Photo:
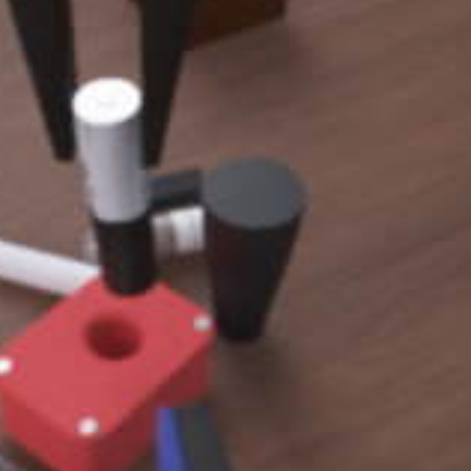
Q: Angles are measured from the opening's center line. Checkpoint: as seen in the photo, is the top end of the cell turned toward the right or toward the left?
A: left
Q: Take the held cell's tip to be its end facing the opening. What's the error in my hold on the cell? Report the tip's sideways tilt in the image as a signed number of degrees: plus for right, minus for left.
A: 4.5°
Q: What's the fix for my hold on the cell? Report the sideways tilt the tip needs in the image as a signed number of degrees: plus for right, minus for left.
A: -4.5°
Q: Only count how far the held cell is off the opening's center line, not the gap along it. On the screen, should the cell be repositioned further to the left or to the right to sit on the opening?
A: It should be repositioned further to the left.
